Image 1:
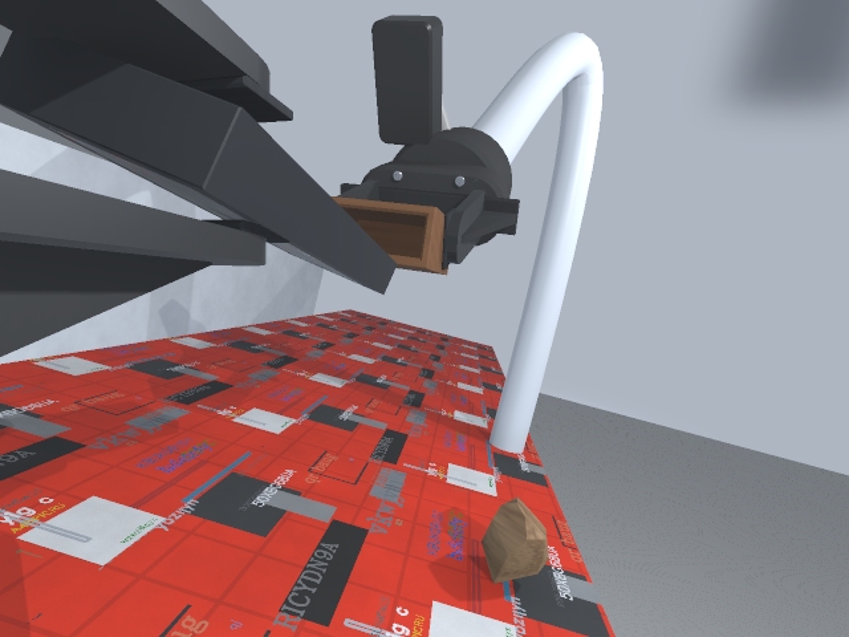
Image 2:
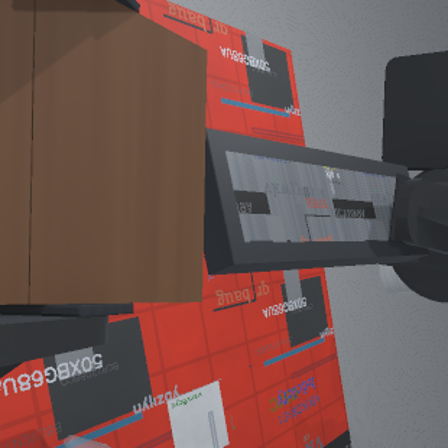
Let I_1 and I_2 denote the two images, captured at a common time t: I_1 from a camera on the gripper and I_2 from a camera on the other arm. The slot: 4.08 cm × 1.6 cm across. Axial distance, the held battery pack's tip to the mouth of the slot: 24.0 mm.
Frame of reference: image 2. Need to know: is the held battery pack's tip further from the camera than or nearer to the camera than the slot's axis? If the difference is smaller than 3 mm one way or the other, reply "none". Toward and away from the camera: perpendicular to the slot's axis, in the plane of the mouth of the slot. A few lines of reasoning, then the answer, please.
Image 2: tip at (206, 202), slot at (166, 183)
Image 1: tip at (343, 259), slot at (371, 230)
Let g be the gap along the axis, d the offset away from image 2's camera, and s the offset downward in image 2
s ≈ 2.4 mm
In image 2 it looks 10.7 mm out along the axis: 0.78 g - 0.62 d + 0.01 s = 10.7
In image 1 it looks 12.5 mm across the axis (down is positive): 0.87 d + 0.49 s = 12.5
Solving: g = 24.0 mm, d = 13.0 mm
Answer: Further
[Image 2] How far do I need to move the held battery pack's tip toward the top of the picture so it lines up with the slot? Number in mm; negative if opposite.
2.4
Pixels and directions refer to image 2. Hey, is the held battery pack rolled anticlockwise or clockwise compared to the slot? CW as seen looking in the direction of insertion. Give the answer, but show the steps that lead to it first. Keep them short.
Across its tip, its midline runs from (193, 137) to (220, 270)
Matched to the slot, that would run from (203, 131) to (210, 272)
So it's rolled about 14° clockwise
Answer: Clockwise
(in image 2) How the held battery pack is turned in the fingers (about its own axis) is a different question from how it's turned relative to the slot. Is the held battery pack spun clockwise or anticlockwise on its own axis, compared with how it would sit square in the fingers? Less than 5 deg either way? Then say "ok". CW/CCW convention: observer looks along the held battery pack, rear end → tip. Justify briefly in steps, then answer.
Across its tip, its midline runs from (193, 137) to (220, 270)
Square in the fingers, that would run from (208, 130) to (205, 271)
So it's rolled about 21° clockwise
Answer: Clockwise
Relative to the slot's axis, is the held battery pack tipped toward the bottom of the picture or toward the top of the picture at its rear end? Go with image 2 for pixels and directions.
Up
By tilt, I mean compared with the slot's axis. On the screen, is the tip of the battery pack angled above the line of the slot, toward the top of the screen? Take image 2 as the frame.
No
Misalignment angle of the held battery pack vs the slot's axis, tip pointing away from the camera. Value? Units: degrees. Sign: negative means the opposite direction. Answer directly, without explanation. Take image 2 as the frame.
6
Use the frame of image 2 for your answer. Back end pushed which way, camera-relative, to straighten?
Away from the camera.
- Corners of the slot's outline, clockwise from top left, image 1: (326, 204), (425, 215), (419, 258), (321, 245)
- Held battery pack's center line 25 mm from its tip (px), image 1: (315, 240)
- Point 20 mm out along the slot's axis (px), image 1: (351, 221)
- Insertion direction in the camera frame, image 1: [0.24, -0.03, 0.97]
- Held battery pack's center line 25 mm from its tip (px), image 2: (275, 206)
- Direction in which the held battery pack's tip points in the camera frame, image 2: [-0.69, 0.07, -0.72]
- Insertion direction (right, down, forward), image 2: [-0.60, -0.01, -0.80]
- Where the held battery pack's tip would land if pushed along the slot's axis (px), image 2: (127, 186)
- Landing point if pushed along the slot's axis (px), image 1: (368, 265)
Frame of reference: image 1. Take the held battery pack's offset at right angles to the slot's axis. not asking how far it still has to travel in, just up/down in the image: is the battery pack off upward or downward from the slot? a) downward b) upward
a
